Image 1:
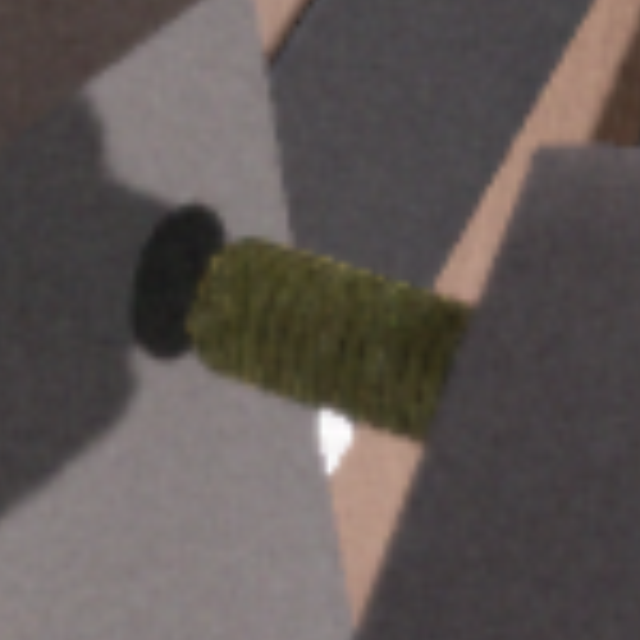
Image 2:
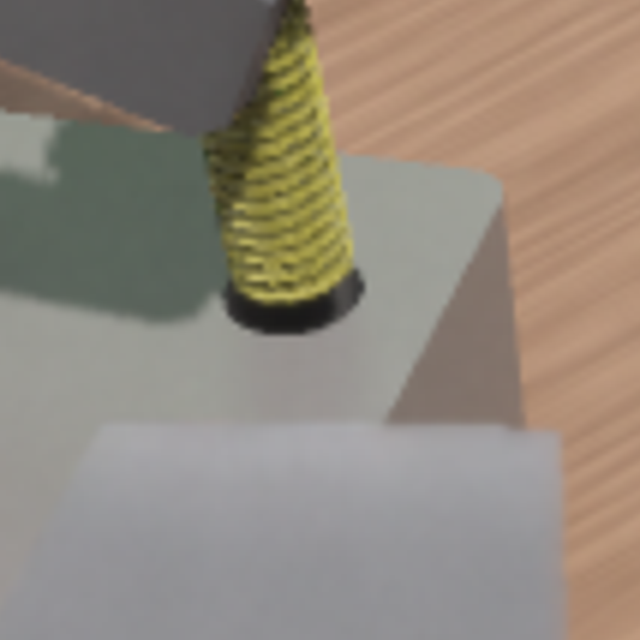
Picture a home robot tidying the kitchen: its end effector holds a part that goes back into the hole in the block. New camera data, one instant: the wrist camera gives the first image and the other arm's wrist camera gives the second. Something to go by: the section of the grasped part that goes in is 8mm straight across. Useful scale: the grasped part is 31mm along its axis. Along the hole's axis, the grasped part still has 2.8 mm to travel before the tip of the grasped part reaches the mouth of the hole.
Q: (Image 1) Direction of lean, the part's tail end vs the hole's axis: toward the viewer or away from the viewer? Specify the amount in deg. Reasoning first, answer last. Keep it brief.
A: Tip at x=233, y=304
10 mm back along its center line: x=380, y=352
If it were straight, that would be at x=386, y=348
The difference has a component of 4.4 px toward the viewer
At about 9.44 px/mm, that's 4.4 / 9.44 = 0.5 mm
Its tail end leans asin(0.5 / 10) = 3° that way, so its tip points away from the viewer
=> toward, 3°
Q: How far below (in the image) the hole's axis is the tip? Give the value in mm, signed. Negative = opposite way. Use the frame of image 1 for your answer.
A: 0.4
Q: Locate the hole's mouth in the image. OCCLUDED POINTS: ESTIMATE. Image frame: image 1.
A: x=181, y=282
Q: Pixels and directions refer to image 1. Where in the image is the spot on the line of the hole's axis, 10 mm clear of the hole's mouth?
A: x=331, y=325
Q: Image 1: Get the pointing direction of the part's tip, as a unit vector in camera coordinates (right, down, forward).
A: [-0.87, -0.25, 0.42]
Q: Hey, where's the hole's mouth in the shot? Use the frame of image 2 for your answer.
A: x=293, y=292
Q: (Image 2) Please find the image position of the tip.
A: x=292, y=267
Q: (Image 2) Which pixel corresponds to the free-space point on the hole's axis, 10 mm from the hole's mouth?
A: x=274, y=158
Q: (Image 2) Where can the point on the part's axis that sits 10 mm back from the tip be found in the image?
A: x=264, y=129
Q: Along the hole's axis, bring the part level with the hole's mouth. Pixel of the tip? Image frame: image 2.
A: x=297, y=304
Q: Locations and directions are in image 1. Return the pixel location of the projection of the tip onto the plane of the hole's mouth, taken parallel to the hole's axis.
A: x=192, y=293
